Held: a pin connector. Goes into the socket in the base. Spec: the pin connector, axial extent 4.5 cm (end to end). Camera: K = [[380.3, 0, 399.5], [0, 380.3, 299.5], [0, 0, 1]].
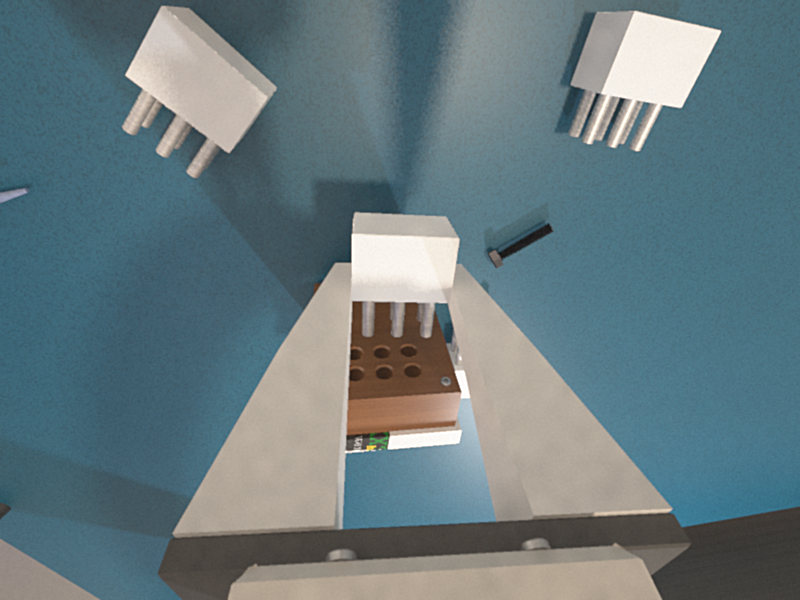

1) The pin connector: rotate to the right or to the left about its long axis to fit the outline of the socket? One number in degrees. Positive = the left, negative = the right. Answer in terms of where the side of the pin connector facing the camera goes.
-3

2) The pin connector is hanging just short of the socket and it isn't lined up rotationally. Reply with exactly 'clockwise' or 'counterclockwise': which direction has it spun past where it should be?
clockwise

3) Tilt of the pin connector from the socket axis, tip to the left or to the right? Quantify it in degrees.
Left, 1 deg

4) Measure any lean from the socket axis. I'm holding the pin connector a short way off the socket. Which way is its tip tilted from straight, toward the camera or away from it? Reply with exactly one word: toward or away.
toward

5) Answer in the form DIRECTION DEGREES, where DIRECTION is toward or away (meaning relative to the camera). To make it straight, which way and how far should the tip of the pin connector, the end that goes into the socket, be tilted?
away 6

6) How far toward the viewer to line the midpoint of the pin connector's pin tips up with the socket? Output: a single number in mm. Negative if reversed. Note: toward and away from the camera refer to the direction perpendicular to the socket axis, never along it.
9.0

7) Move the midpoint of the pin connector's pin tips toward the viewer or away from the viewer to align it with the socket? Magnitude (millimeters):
Toward, 9.0 mm

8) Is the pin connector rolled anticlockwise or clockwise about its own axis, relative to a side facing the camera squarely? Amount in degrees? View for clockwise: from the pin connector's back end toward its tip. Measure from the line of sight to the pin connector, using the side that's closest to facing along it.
Anticlockwise, 6 deg
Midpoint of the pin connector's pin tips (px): (395, 325)
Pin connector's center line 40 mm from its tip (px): (402, 236)
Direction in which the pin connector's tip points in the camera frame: [-0.07, 0.87, 0.49]
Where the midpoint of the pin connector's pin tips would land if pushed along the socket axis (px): (394, 347)
